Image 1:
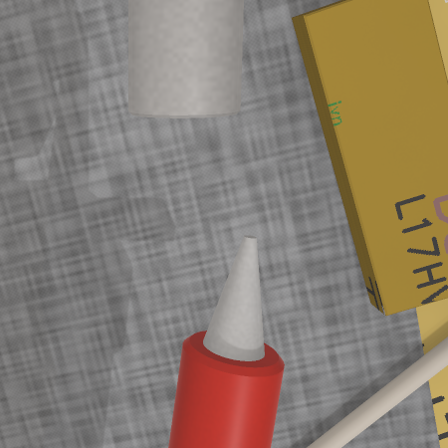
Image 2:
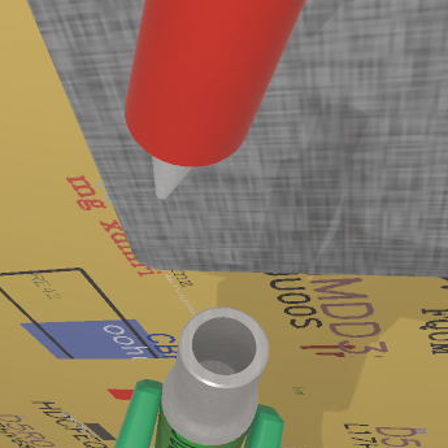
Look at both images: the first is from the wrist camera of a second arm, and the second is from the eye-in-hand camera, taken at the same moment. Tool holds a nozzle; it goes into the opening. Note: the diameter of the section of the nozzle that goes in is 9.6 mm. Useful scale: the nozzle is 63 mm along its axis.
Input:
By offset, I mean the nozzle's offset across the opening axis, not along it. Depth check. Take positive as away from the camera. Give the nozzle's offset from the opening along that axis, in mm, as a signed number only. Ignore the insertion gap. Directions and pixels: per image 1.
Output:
+16.0
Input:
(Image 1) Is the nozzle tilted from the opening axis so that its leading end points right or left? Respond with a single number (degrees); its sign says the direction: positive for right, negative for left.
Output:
6
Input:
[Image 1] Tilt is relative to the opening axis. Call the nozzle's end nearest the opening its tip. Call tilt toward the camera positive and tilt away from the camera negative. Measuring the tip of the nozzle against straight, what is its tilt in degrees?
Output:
-3°
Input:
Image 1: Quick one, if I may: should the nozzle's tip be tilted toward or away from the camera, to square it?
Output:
Toward
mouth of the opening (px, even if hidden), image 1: [183, 113]
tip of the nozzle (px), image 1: [250, 236]
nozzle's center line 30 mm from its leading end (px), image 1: [223, 413]
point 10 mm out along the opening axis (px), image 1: [182, 187]
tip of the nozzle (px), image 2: [162, 193]
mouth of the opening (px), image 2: [224, 345]
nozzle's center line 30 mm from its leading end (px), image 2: [204, 57]
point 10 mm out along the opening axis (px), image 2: [231, 319]
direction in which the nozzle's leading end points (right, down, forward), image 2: [-0.02, 0.37, 0.93]
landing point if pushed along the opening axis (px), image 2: [156, 262]
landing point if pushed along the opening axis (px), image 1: [255, 103]
